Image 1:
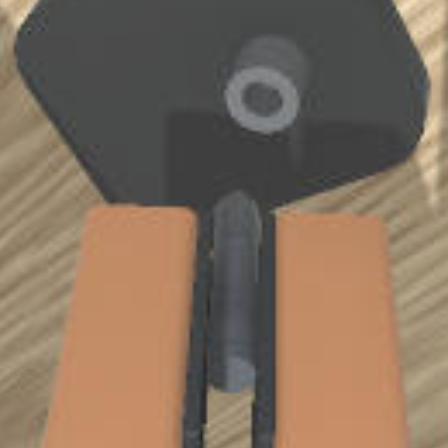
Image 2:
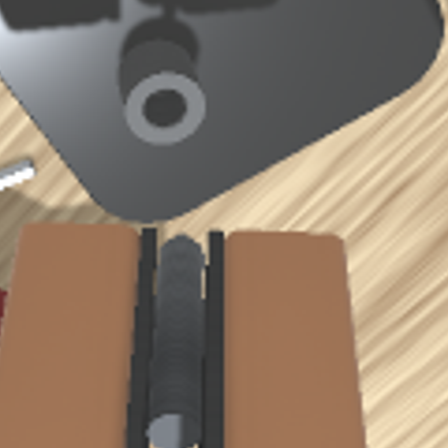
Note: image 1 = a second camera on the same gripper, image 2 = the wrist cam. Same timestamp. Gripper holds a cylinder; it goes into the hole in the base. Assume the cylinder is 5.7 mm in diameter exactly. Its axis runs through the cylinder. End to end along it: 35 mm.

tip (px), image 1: x=237, y=196
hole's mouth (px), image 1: x=262, y=100
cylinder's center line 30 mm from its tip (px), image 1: x=232, y=345
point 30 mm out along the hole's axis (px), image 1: x=221, y=216
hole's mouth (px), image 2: x=165, y=109
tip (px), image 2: x=182, y=239
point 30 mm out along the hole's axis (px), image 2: x=199, y=232
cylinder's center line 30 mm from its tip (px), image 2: x=175, y=401
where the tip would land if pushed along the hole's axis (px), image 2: x=152, y=123
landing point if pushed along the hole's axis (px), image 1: x=274, y=89

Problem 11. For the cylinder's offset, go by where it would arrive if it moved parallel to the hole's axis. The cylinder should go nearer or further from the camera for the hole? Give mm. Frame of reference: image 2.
Nearer, 2 mm.

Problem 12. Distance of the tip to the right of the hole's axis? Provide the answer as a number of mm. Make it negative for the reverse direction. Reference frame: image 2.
-2

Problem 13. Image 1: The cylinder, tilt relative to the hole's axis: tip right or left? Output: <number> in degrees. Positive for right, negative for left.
-9

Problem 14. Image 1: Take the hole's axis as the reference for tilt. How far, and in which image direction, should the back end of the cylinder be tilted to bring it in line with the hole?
9° to the left
